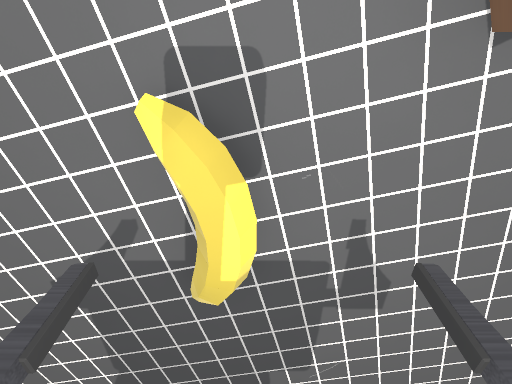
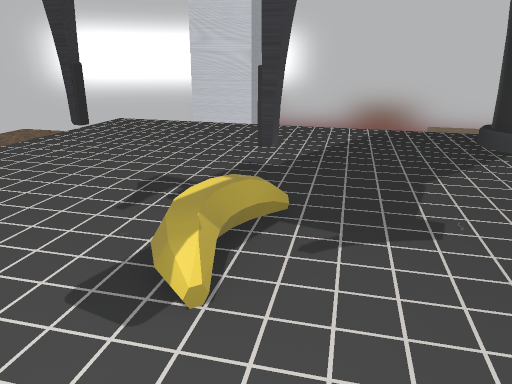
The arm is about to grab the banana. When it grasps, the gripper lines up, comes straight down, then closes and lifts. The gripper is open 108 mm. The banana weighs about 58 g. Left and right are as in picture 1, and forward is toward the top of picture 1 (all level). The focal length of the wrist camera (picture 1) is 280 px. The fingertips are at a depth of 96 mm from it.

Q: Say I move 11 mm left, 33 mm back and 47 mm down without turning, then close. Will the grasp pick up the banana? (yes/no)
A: yes
